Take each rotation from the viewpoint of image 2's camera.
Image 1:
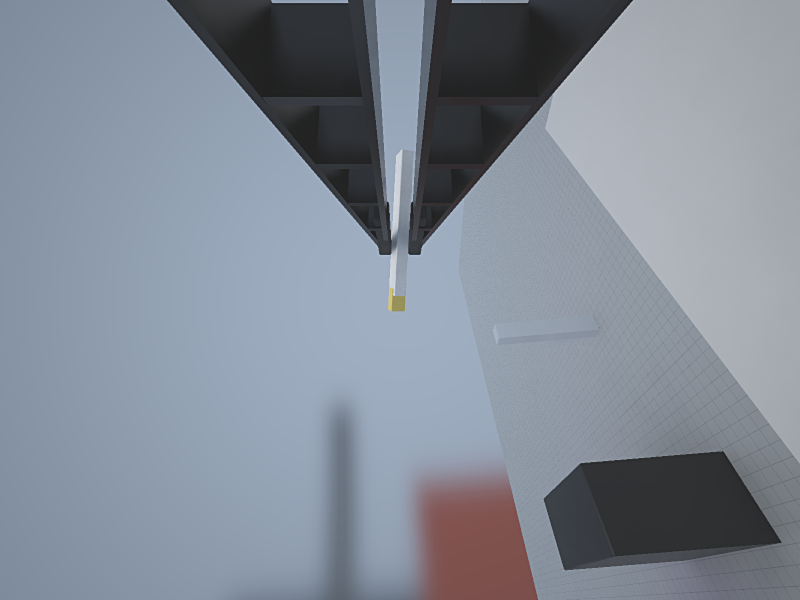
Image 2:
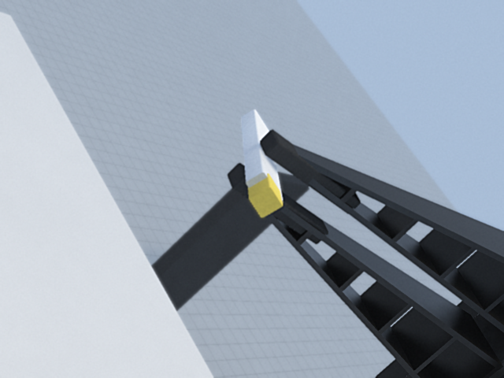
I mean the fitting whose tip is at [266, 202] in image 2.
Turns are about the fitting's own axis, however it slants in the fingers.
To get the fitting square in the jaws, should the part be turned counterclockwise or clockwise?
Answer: Counterclockwise
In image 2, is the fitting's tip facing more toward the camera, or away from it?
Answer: Toward
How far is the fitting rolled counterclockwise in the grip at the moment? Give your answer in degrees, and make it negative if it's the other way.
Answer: -16
